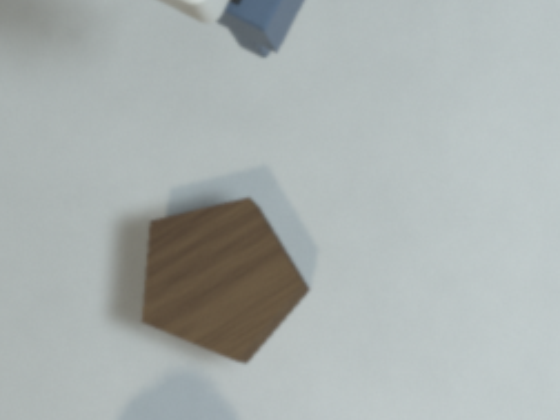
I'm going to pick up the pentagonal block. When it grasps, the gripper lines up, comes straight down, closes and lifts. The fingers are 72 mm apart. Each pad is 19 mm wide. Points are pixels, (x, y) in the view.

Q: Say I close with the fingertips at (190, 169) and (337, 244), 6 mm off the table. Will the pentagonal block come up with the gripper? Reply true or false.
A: false
